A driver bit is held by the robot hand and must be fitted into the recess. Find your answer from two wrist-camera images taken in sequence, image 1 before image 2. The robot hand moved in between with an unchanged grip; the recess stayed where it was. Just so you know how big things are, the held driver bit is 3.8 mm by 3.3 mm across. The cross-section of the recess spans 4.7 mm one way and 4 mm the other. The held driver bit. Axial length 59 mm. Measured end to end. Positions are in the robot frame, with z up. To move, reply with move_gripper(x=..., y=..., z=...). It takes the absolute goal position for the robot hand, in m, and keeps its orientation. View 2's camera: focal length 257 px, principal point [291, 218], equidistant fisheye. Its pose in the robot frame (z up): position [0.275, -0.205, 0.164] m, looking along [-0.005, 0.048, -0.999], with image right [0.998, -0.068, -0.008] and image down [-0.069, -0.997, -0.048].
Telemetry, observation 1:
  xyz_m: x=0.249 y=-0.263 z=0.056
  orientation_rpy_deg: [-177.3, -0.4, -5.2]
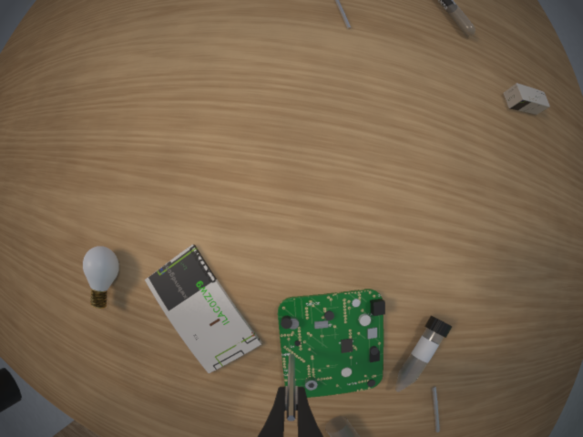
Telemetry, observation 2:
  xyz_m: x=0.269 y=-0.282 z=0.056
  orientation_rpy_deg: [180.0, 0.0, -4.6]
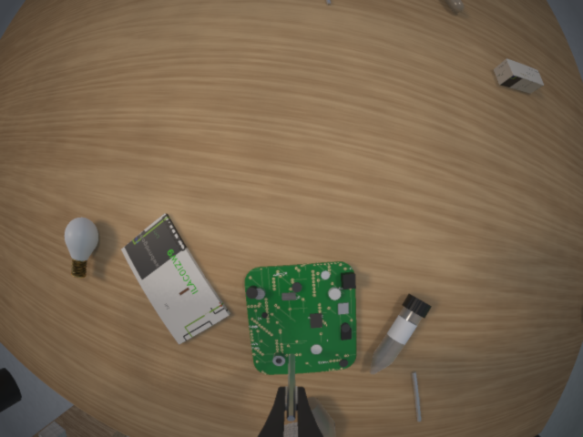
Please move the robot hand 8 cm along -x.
move_gripper(x=0.189, y=-0.282, z=0.056)
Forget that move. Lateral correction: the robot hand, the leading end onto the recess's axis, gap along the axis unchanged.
move_gripper(x=0.260, y=-0.290, z=0.056)
